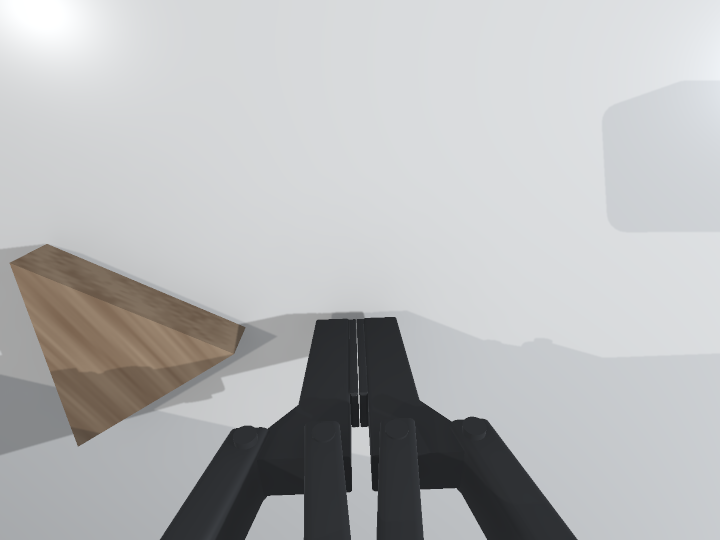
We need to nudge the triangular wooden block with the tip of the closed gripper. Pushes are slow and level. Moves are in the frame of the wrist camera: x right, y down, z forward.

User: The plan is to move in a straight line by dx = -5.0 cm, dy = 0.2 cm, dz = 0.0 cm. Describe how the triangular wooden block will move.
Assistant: It slides along with almost no turn.

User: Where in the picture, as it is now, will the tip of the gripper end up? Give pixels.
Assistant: (182, 341)

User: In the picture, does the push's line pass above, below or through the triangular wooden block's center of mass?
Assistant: Through it
